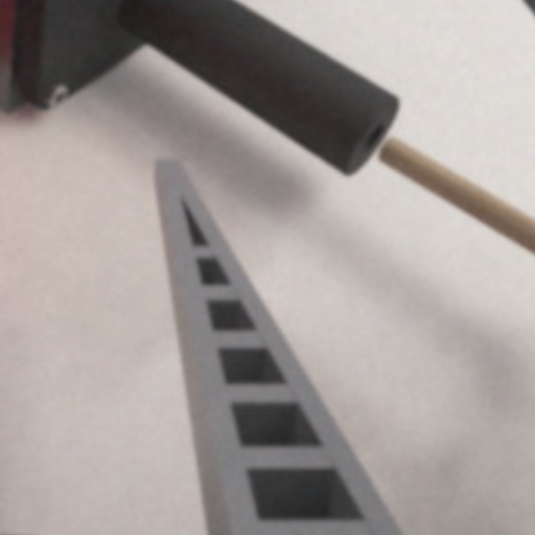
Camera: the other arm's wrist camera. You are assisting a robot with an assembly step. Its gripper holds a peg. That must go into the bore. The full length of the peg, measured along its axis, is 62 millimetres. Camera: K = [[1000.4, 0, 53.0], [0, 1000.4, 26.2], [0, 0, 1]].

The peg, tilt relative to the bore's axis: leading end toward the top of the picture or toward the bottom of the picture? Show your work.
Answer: Leading end at (384, 147)
30 mm back along its center line: (516, 225)
If it were straight, that would be at (514, 229)
The difference has a component of 4.2 px toward the top of the picture
At about 4.95 px/mm, that's 4.2 / 4.95 = 0.8 mm
Its rear end leans asin(0.8 / 30) = 2° that way, so its leading end points toward the bottom of the picture
Answer: Down
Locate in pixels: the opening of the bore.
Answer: (373, 138)
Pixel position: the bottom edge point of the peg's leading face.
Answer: (376, 160)
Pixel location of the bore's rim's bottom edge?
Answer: (364, 152)
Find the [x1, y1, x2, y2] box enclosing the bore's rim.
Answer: [363, 123, 384, 152]
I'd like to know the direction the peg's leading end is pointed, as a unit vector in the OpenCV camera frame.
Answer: [-0.72, -0.46, 0.52]
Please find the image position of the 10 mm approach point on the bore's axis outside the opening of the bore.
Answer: (414, 163)
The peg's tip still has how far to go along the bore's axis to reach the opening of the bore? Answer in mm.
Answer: 2.9 mm
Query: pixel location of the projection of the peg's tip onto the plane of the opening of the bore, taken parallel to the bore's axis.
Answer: (373, 140)
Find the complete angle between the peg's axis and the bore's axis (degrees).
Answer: 2
